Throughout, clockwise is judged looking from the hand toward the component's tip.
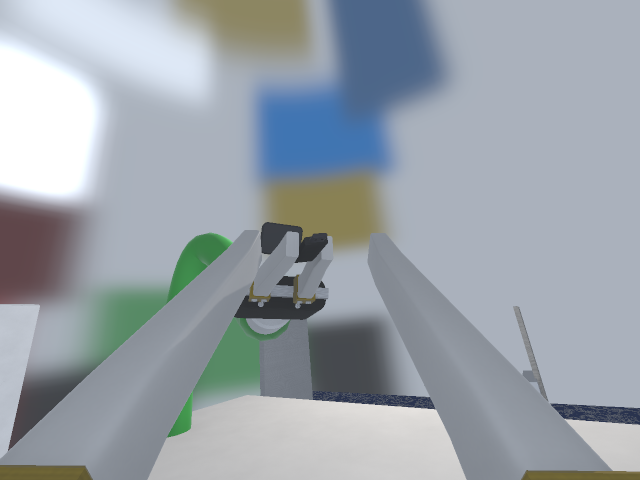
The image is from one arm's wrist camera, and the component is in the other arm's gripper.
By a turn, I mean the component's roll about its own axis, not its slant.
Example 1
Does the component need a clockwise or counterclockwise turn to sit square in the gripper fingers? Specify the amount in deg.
counterclockwise, 11 deg
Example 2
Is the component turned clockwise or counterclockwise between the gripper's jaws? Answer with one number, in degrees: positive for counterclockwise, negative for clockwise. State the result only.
-11
